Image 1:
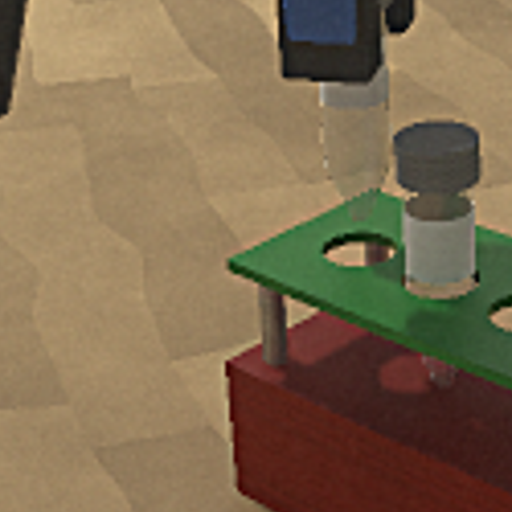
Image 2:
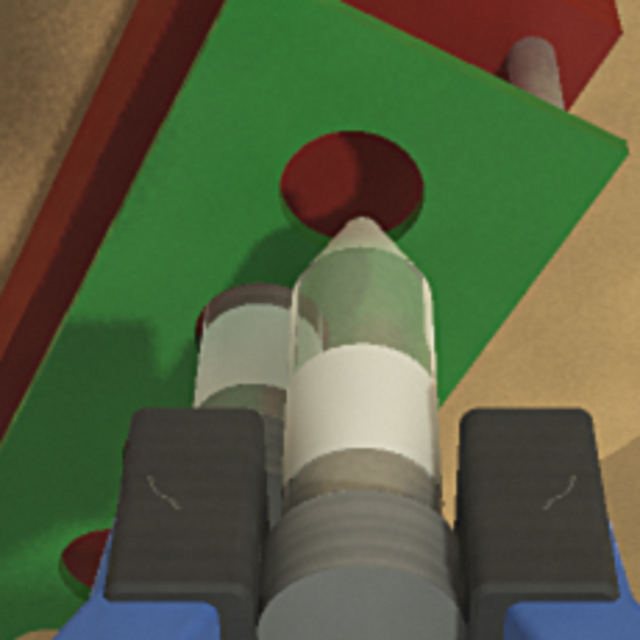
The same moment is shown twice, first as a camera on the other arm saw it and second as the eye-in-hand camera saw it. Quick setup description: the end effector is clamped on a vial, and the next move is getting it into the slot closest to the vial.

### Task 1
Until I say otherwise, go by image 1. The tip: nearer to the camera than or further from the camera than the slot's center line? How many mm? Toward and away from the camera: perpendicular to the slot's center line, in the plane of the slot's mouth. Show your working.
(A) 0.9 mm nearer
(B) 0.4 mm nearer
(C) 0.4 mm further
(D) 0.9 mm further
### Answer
Image 1: tip at [360, 217], slot at [359, 248]
Image 2: tip at [361, 231], slot at [351, 194]
Let g be the gap along the axis, d the offset away from image 1's camera, and s the offset to the right in image 1
s ≈ 0.4 mm
In image 1 it looks 5.8 mm out along the axis: 0.89 g + 0.45 d = 5.8
In image 2 it looks 1.0 mm across the axis (right is positive): 0.96 d + 0.3 s = 1.0
Solving: g = 6.1 mm, d = 0.9 mm
Answer: D

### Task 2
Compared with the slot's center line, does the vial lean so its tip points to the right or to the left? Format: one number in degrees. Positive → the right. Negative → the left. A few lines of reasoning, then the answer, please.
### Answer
Tip at [360, 217]
20 mm back along its center line: [355, 118]
If it were straight, that would be at [355, 118]
The difference has a component of 0.0 px to the left
At about 5.54 px/mm, that's 0.0 / 5.54 = 0.0 mm
Its tail end leans asin(0.0 / 20) = 0° that way
Answer: 0

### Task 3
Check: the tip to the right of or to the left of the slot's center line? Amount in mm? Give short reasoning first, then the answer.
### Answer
Tip at [360, 217], slot at [359, 248]
Gap along the axis ≈ 6.0 mm
Pushed straight in, it lands at [361, 246]
Its miss has a component of 2.1 px to the right
Scale that way ≈ 5.39 px/mm
Offset = 2.1 / 5.39 = 0.4 mm
Answer: 0.4 mm right
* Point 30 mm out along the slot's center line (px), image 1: [352, 100]
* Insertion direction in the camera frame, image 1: [0.04, 0.97, 0.24]
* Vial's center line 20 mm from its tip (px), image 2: [361, 368]
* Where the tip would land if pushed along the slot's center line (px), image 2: [361, 195]

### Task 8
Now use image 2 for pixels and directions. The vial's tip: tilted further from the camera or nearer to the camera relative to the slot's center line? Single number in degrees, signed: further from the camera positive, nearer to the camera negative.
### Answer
0
